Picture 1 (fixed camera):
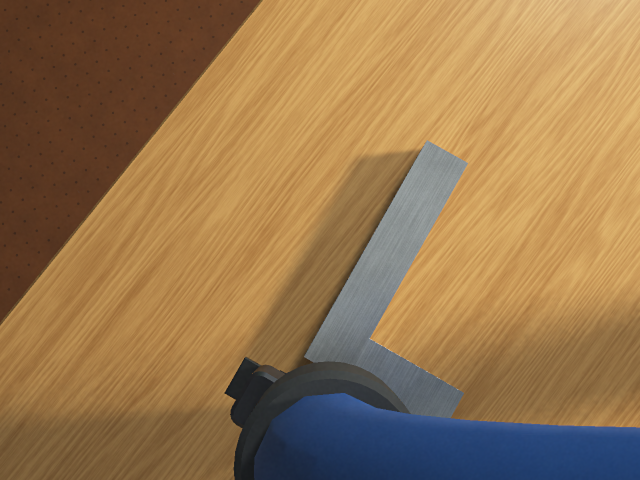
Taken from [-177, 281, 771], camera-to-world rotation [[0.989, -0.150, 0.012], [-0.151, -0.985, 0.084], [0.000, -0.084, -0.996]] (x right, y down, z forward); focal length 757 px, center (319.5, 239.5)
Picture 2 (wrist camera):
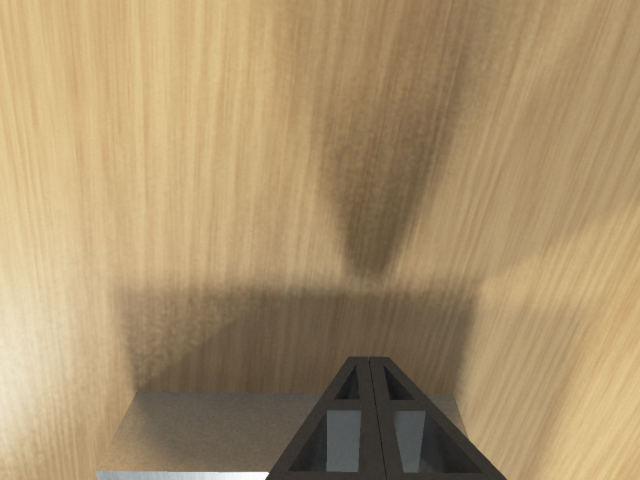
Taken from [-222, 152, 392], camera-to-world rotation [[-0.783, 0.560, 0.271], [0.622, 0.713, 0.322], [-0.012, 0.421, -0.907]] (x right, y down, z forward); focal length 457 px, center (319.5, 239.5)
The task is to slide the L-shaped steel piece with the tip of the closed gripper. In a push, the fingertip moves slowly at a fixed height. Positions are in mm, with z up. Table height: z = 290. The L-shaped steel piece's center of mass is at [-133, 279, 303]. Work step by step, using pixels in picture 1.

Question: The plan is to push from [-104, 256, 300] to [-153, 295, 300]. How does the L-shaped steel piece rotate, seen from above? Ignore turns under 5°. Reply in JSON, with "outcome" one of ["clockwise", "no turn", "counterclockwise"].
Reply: Center of mass: [390, 297]
Path: [442, 326] to [354, 275]
Looking along the push, its line passes 1 mm right of the center of mass.
That leaves almost no lever to turn it.
Answer: {"outcome": "no turn"}
